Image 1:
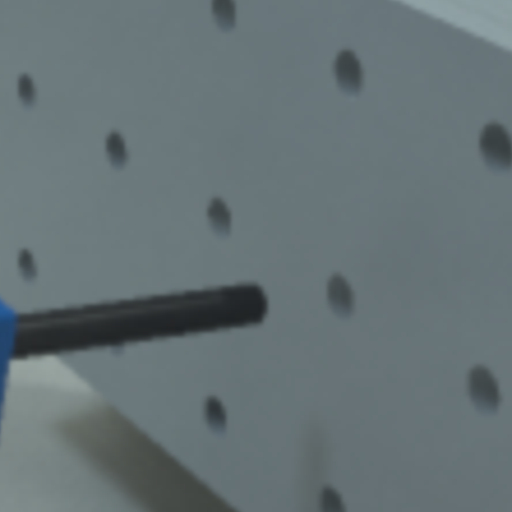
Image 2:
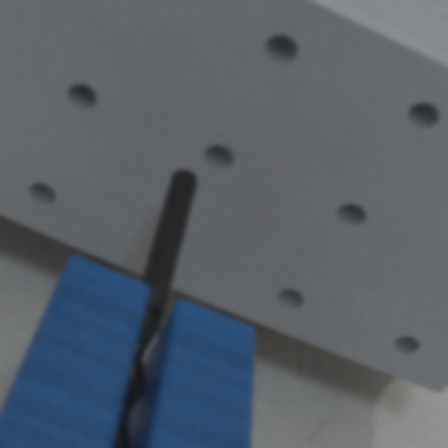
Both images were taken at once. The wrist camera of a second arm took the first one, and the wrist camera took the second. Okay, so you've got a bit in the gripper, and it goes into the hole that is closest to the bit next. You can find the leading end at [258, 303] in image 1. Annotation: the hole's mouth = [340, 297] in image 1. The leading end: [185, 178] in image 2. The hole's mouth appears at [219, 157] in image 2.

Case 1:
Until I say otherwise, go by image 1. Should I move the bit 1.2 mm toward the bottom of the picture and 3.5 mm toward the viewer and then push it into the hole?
No. Swing the bit's back end 4 degrees toward the bottom of the picture and 2 degrees away from the viewer, pivoting on its leading end. Then make that move, and push it straight in.
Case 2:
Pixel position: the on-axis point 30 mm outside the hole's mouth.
[32, 371]
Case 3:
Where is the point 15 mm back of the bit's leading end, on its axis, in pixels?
[108, 324]
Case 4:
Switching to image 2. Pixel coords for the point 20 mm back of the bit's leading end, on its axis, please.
[158, 277]
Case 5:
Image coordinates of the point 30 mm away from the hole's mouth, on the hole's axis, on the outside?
[176, 318]
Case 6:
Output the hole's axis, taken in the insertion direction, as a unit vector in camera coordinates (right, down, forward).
[0.08, -0.64, 0.77]
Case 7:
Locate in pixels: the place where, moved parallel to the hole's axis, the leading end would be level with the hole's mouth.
[193, 149]
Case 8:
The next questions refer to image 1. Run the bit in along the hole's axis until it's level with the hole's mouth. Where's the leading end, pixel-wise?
[317, 289]
